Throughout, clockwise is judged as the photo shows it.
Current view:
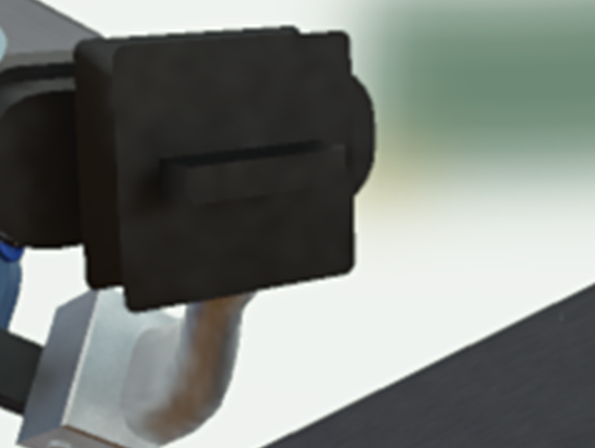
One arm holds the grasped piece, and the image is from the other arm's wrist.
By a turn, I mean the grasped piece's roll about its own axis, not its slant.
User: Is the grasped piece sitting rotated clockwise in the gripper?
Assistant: No
